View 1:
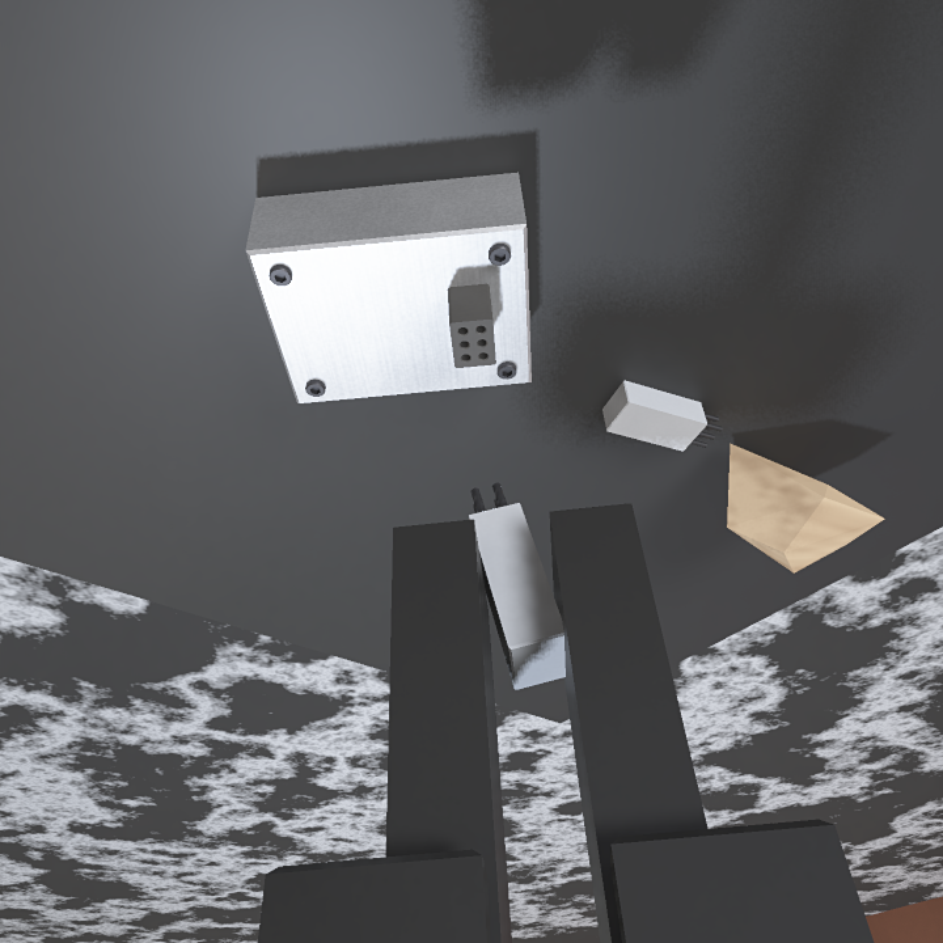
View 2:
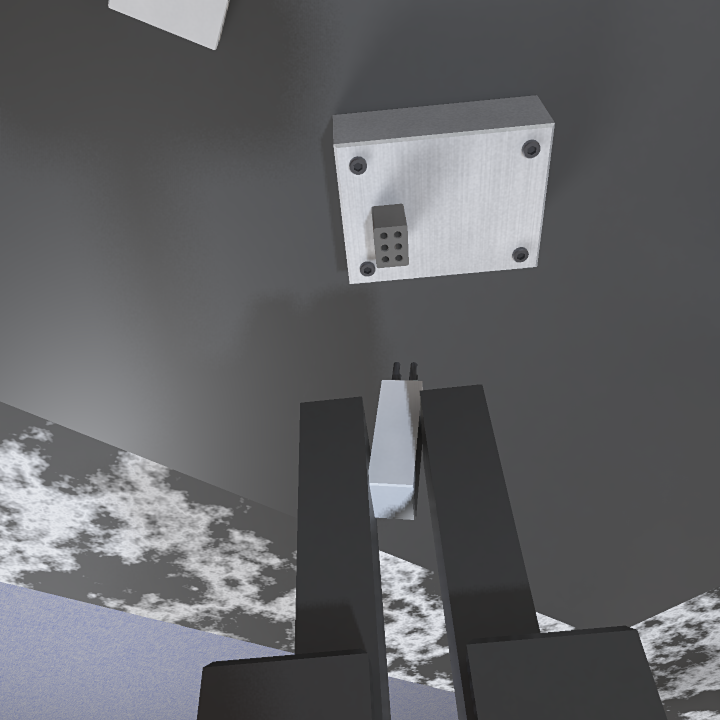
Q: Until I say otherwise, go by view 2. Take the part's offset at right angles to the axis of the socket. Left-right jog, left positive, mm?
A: -0.6 mm

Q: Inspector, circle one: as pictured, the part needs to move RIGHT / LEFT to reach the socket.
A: Right

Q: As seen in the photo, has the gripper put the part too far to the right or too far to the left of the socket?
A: It has put it too far to the left.

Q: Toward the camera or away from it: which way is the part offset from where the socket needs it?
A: Away

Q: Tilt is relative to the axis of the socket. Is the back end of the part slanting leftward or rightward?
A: It slants leftward.

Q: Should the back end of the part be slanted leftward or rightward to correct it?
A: It should be slanted rightward.

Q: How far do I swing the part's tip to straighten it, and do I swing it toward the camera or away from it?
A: 3°, away from the camera

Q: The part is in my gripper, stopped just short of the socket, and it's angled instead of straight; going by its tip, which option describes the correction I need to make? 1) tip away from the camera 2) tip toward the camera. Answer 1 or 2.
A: 1
